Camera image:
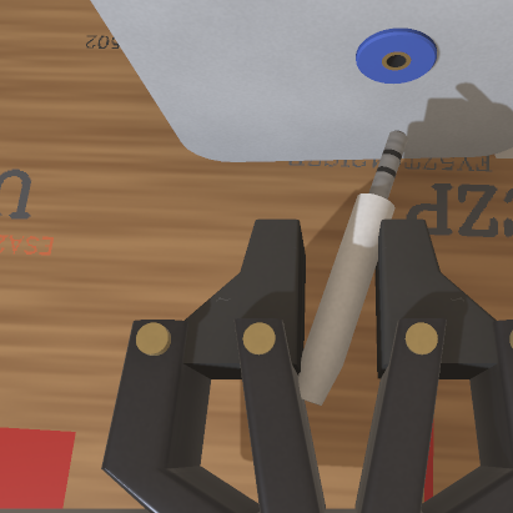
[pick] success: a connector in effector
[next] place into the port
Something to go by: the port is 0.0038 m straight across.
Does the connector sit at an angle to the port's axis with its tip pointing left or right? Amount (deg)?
19° right

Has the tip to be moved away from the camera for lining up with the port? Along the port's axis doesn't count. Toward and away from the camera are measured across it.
yes
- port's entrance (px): (396,61)
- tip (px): (399,134)
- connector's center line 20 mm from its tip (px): (365,233)
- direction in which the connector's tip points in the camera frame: [0.32, -0.92, 0.23]
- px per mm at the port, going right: 5.3
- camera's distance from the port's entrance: 11.5 cm
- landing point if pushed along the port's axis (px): (397,57)
